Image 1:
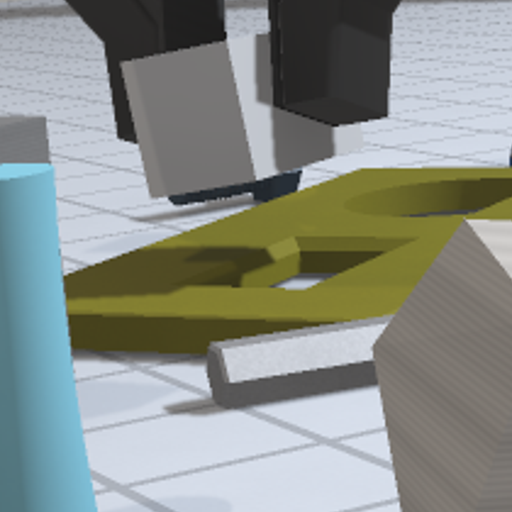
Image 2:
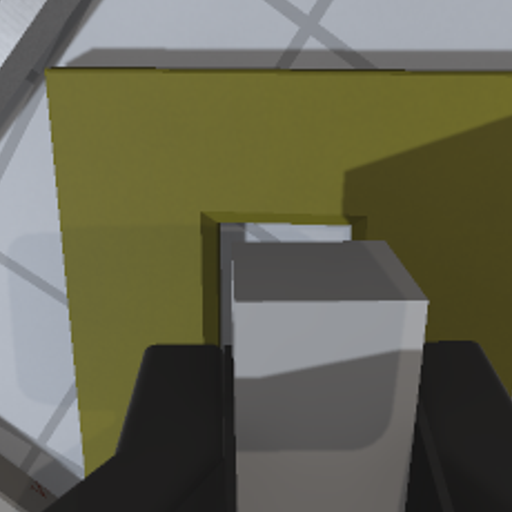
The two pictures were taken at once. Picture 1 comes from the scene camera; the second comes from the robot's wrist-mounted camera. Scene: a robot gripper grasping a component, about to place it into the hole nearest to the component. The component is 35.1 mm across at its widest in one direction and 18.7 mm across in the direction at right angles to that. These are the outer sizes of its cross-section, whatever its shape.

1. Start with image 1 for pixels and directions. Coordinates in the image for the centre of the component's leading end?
[261, 172]
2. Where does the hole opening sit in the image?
[299, 260]
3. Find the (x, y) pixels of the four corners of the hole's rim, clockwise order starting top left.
[186, 283], [298, 238], [404, 239], [299, 285]
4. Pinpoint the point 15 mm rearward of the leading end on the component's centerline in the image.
[240, 76]
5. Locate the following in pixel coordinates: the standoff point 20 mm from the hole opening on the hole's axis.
[288, 133]
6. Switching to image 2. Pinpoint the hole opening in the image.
[279, 344]
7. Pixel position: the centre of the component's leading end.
[303, 371]
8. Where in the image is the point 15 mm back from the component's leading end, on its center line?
[316, 429]
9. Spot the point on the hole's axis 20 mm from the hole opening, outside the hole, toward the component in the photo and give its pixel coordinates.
[268, 406]
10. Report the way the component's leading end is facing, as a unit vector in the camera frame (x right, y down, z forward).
[-0.03, -0.42, 0.91]
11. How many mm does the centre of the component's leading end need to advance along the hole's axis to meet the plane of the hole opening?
14.3 mm
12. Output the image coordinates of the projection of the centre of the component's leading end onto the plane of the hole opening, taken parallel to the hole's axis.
[307, 330]
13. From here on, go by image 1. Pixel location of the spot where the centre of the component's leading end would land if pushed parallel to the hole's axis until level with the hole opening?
[269, 263]
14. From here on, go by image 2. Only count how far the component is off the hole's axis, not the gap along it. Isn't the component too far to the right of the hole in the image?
Yes
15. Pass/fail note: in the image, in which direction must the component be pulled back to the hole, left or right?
Left
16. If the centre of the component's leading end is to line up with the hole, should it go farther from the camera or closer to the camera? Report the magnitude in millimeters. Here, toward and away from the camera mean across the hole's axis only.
2.8 mm farther
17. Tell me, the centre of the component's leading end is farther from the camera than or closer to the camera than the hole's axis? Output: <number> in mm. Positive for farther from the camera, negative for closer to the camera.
-2.8
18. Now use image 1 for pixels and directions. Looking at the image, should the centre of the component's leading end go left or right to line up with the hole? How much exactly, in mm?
4.7 mm right
